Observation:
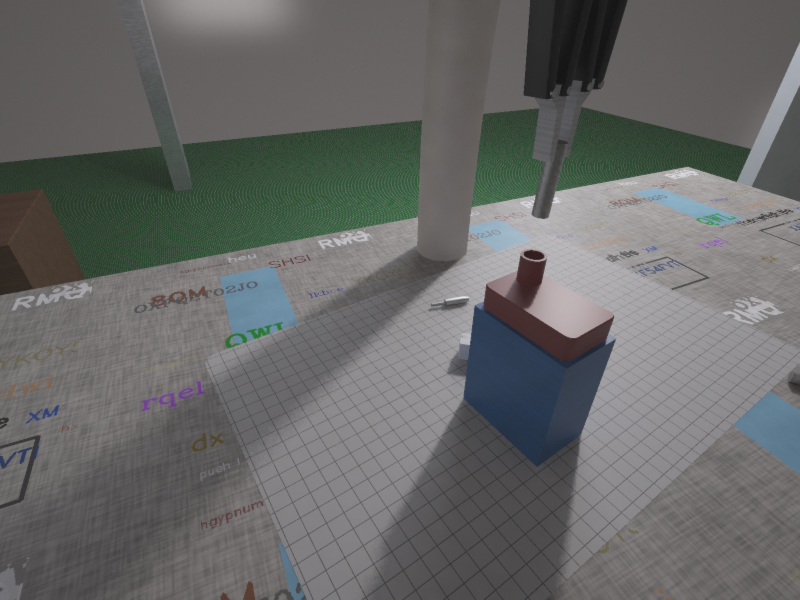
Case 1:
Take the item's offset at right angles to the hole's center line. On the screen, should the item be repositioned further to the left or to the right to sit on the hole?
It should be repositioned further to the right.

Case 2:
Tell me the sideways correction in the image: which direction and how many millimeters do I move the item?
Right, 1 mm

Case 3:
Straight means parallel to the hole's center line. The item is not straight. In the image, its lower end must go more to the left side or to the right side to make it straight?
right
